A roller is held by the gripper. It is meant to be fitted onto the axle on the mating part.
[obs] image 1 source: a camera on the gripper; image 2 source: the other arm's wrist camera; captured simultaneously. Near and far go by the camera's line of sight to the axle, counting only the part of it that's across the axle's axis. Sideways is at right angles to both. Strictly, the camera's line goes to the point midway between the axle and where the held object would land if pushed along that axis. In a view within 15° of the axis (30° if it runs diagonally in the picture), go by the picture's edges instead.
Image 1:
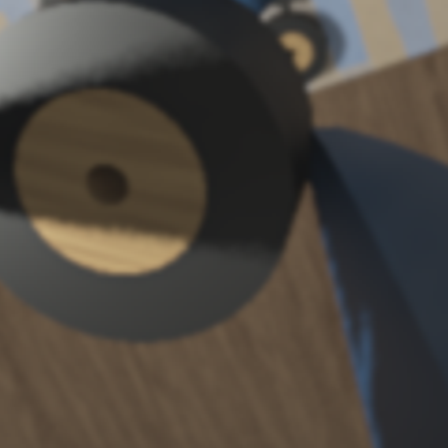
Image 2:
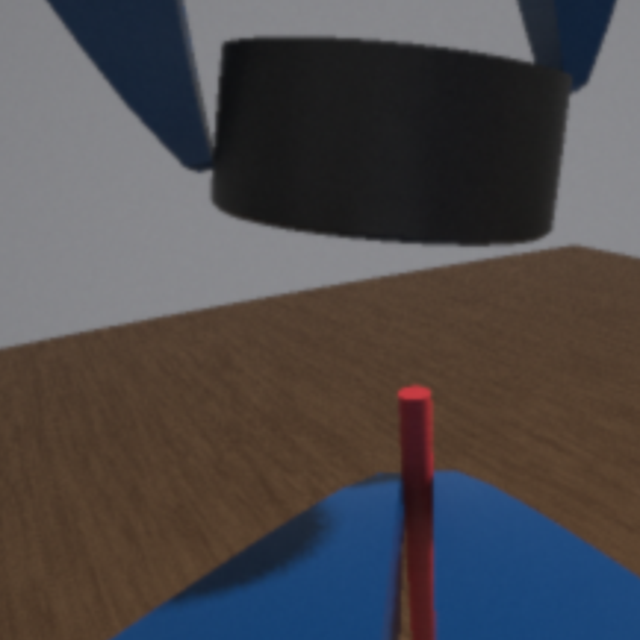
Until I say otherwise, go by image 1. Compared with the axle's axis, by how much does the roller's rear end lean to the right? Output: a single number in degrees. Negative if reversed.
-7
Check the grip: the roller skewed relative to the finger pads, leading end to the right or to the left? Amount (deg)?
right, 17 deg
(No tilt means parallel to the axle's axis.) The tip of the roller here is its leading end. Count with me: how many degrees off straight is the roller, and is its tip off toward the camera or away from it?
3 degrees, toward the camera.
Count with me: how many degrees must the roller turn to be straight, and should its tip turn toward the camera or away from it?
3 degrees, away from the camera.
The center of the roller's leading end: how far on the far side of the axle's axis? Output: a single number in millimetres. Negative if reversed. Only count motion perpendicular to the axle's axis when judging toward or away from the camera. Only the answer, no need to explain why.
-5.8
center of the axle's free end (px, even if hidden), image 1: (155, 93)
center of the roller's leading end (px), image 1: (155, 127)
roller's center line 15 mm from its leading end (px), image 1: (122, 167)
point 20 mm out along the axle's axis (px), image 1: (135, 133)
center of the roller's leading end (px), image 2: (381, 212)
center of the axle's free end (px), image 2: (414, 393)
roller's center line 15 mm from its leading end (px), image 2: (392, 102)
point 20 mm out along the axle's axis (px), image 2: (410, 266)
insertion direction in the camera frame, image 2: [0.02, 0.95, 0.32]
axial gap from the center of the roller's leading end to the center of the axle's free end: 28.9 mm
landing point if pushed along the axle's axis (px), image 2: (390, 407)
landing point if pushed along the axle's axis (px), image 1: (181, 70)
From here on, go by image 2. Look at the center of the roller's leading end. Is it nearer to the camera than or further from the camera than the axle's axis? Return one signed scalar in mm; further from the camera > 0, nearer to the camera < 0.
-5.0
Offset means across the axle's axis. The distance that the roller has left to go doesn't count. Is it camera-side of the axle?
Yes.
